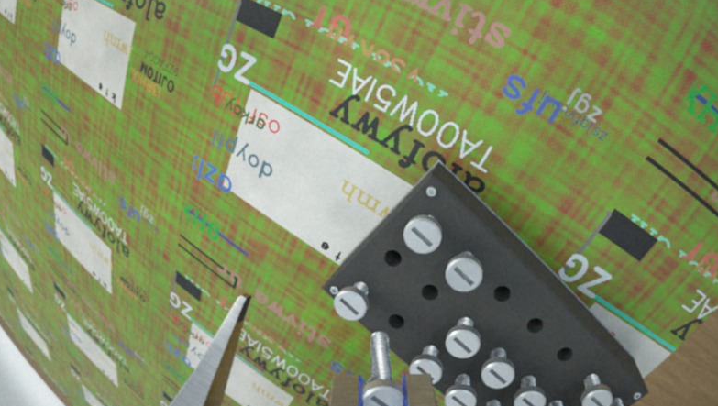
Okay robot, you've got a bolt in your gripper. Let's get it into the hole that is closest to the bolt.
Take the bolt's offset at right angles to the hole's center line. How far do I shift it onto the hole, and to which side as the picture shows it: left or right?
3.9 mm to the right
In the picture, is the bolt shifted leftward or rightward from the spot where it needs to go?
It's shifted leftward.
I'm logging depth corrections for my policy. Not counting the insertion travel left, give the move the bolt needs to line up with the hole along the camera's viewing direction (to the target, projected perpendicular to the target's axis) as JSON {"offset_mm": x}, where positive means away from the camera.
{"offset_mm": 2.0}
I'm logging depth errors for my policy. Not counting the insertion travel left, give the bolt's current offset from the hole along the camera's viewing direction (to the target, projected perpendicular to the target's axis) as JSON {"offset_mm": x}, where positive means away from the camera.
{"offset_mm": -2.0}
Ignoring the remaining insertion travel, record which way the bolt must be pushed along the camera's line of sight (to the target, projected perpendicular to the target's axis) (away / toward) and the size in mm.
Away, 2.0 mm
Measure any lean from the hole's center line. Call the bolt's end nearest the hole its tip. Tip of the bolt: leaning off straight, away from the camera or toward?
Away
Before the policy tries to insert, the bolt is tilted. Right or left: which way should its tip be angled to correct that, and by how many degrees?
Right, 13.2 degrees
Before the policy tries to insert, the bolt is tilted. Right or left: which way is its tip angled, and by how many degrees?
Left, 13.2 degrees
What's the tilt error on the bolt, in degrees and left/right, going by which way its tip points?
13.2° left
